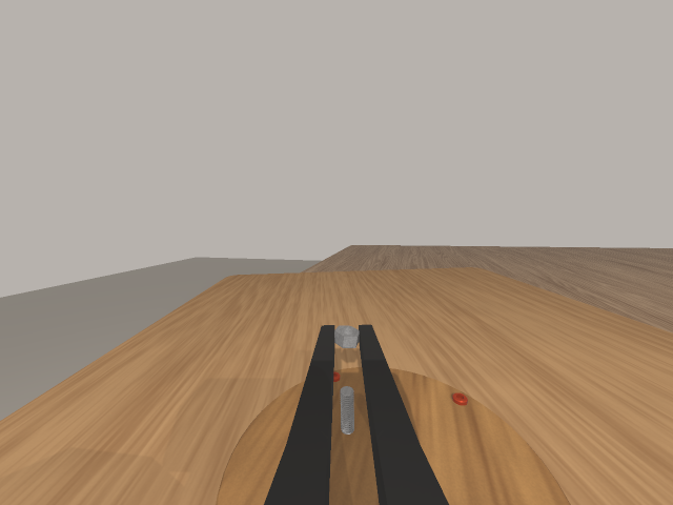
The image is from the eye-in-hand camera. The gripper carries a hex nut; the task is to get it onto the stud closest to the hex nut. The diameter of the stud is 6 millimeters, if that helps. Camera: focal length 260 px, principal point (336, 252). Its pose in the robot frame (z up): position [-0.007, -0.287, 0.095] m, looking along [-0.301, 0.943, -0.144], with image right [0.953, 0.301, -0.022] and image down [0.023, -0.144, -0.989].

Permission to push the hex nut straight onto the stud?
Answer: No. Swing the hex nut's back end 9° to the left, pivoting on its leading end. Then slide it straight on.
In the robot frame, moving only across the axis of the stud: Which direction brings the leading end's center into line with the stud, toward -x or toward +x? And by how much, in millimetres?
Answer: 0.0 mm
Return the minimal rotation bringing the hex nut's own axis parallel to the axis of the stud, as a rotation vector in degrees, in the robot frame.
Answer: [2, -8, 0]
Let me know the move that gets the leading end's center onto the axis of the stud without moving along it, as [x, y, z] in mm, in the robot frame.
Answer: [0.0, 0.1, 0.0]
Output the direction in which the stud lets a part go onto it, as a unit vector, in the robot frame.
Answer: [0.00, 0.00, -1.00]
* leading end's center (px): (346, 342)
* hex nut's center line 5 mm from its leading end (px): (347, 331)
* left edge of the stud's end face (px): (340, 390)
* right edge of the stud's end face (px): (353, 390)
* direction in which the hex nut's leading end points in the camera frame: [-0.13, 0.98, 0.15]
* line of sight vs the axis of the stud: 54°
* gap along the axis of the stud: 21.8 mm
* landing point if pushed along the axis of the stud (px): (346, 390)
